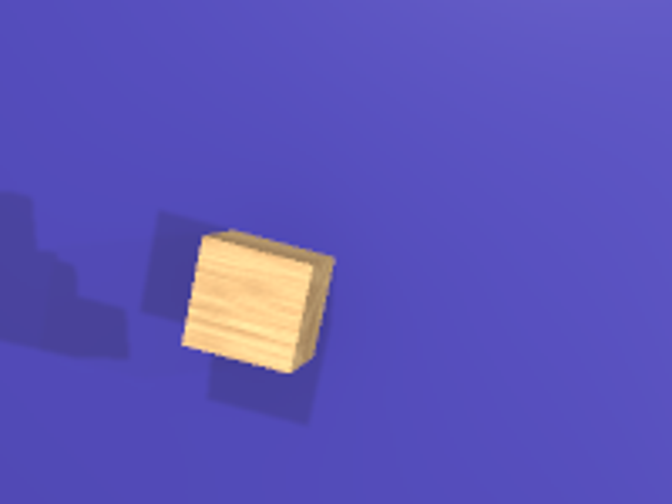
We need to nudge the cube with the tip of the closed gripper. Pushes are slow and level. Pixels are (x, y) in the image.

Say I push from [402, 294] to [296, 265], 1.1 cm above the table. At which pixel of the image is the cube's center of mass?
[261, 299]

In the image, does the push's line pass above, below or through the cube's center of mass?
Above it

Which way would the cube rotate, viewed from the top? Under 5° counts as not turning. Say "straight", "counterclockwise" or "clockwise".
counterclockwise
